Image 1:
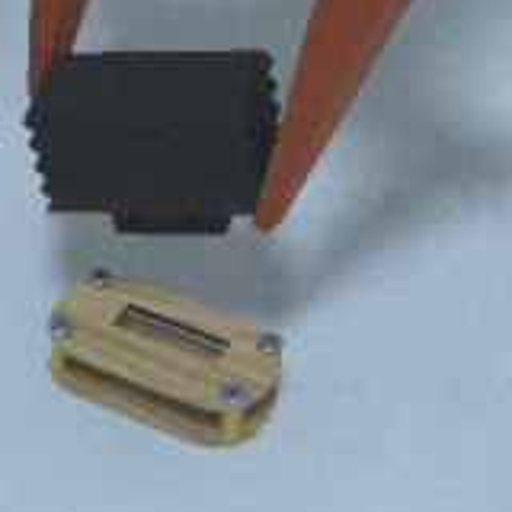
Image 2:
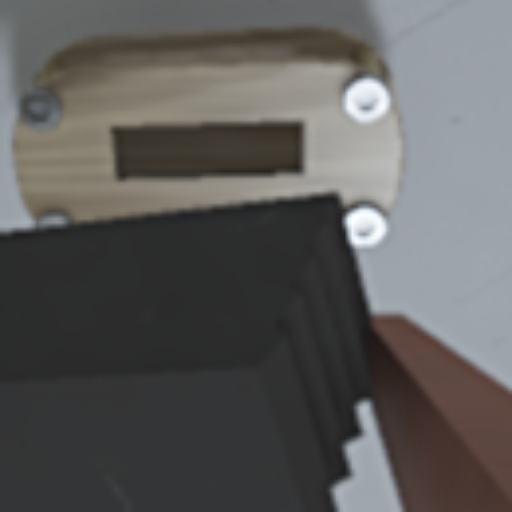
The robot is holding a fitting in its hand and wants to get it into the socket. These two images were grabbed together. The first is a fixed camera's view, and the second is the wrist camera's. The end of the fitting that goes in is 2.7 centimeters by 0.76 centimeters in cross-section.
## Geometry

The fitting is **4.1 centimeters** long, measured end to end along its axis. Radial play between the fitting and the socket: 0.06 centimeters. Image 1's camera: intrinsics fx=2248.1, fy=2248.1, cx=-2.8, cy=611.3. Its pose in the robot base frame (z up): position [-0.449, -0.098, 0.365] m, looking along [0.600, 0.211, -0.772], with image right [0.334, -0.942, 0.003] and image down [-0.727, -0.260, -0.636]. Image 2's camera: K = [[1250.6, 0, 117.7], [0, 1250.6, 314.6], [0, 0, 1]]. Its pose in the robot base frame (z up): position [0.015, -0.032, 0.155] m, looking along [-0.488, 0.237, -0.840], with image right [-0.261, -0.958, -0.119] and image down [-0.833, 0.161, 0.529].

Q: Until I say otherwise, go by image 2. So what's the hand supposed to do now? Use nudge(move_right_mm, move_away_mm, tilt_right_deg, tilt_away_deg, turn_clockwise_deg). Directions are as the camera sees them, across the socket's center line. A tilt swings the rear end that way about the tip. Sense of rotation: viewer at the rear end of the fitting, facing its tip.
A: nudge(2.8, 1.8, 11, -7, 13)
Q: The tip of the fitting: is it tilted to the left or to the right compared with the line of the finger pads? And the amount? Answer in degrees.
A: right, 18°
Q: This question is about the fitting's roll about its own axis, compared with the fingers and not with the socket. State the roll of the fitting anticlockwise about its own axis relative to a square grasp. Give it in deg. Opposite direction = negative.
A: +21
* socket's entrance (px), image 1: (171, 333)
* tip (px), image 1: (175, 224)
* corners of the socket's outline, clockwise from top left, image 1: (128, 302), (232, 342), (216, 364), (112, 324)
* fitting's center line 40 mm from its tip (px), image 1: (145, 84)
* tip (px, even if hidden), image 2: (173, 240)
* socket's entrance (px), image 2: (208, 150)
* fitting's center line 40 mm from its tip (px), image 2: (59, 454)
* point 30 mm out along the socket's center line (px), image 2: (194, 250)
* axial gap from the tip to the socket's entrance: 31.6 mm
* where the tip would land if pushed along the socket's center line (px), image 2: (191, 136)
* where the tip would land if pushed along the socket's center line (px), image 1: (167, 324)
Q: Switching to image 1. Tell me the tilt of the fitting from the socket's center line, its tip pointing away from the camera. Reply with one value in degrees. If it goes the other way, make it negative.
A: -1
